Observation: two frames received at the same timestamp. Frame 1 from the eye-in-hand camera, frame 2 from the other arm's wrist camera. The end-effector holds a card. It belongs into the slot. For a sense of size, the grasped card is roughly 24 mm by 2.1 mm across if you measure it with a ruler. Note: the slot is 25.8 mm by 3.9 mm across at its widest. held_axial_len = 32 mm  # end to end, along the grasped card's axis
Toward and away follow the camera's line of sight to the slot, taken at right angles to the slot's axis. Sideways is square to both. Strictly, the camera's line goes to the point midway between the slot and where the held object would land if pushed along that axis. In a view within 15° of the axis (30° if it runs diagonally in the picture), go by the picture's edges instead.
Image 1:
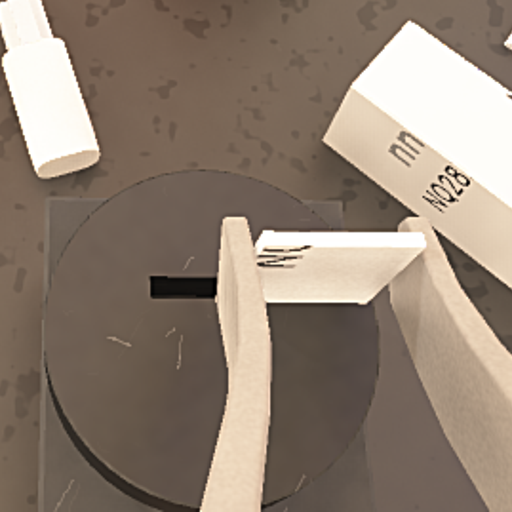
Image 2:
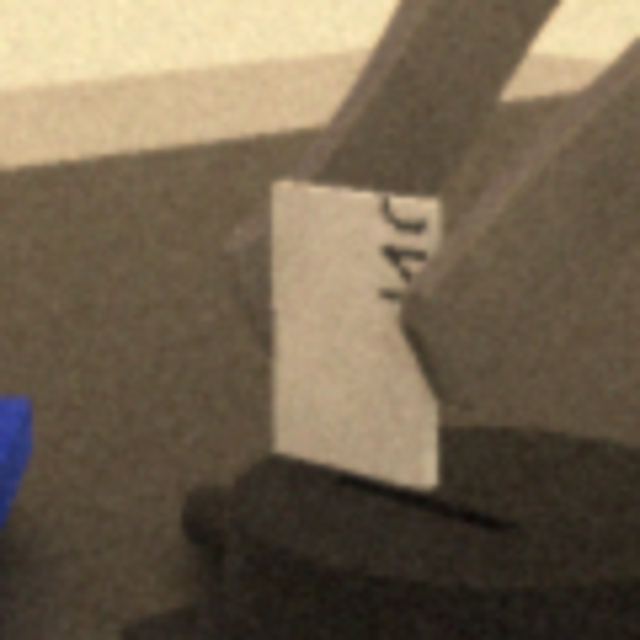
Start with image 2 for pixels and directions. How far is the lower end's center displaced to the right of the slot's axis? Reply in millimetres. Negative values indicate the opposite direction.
-8.1

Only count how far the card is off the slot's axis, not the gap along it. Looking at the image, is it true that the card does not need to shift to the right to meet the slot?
No

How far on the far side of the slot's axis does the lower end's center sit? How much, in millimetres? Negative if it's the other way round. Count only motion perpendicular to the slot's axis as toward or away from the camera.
9.6

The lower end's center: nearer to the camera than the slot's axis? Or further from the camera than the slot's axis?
Further

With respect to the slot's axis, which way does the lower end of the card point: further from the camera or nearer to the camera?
Nearer

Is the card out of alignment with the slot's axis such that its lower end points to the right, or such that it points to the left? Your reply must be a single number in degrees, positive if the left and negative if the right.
-2

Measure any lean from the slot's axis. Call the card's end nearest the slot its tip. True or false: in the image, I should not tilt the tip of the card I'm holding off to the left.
False

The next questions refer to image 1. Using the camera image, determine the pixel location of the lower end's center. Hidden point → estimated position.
[296, 296]

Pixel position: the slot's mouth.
[224, 288]

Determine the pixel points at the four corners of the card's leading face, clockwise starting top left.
[227, 289], [364, 291], [366, 303], [228, 302]

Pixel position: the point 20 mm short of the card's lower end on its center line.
[325, 262]

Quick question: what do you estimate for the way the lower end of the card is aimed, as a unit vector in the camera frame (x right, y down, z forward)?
[-0.04, 0.48, 0.88]

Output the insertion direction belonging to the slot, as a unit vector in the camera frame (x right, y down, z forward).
[0.00, 0.48, 0.88]

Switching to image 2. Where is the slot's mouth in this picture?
[422, 502]

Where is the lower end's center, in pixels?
[353, 470]

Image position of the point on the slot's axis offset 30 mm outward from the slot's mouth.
[434, 235]

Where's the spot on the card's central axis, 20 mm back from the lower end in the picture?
[353, 299]

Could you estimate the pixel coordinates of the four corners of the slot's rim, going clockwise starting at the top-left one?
[329, 480], [353, 473], [521, 525], [498, 533]

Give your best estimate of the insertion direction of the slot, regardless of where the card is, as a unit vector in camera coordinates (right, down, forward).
[0.01, 0.91, 0.41]

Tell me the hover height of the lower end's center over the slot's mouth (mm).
0.6

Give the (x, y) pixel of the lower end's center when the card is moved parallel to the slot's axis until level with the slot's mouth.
[353, 475]

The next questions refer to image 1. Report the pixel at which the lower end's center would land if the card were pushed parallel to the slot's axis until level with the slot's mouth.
[296, 297]

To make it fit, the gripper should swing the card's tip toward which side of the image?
Right

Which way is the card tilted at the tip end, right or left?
Left

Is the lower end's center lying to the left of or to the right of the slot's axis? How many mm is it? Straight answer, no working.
11.3 mm right

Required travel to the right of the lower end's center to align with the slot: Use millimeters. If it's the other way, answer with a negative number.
-11.3
